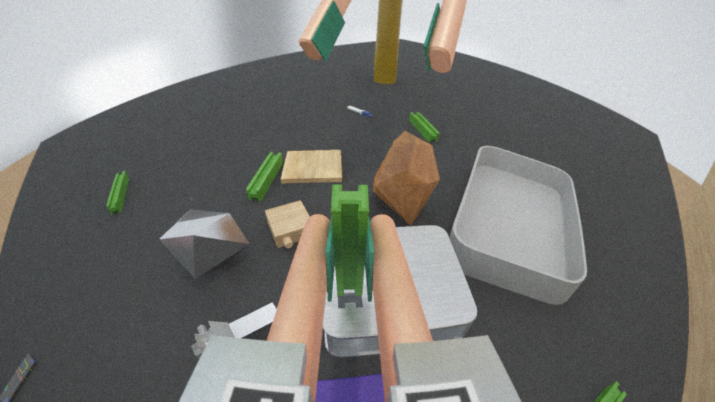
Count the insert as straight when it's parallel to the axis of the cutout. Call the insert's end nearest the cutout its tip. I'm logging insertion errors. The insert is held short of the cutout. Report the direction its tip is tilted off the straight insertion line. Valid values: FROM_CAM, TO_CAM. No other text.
FROM_CAM

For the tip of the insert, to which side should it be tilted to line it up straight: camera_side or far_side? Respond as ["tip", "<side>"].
["tip", "camera_side"]

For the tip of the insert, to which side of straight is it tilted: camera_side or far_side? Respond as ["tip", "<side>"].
["tip", "far_side"]

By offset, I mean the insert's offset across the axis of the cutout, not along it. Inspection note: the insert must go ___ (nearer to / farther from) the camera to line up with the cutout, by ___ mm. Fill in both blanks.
Nearer to, 2.2 mm

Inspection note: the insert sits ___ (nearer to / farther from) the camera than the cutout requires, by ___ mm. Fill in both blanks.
Farther from, 2.2 mm

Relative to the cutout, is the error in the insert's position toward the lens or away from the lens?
Away from the lens
